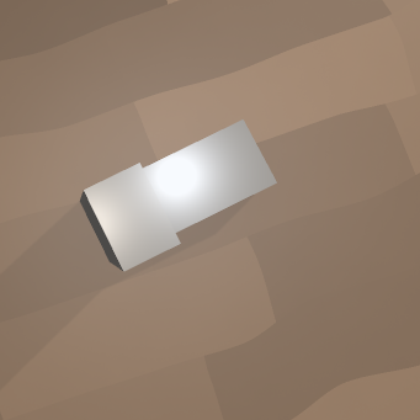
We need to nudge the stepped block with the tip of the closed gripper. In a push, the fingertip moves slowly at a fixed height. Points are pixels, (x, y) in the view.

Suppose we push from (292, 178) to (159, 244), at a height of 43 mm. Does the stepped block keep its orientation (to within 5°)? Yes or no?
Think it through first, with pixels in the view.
In the view, it goes mostly left.
The center of mass is at (155, 202). Projected to the push's height, it's at (167, 198).
The push's line passes below the center of mass.
Pushing left, below the center of mass, turns it clockwise.
Answer: No
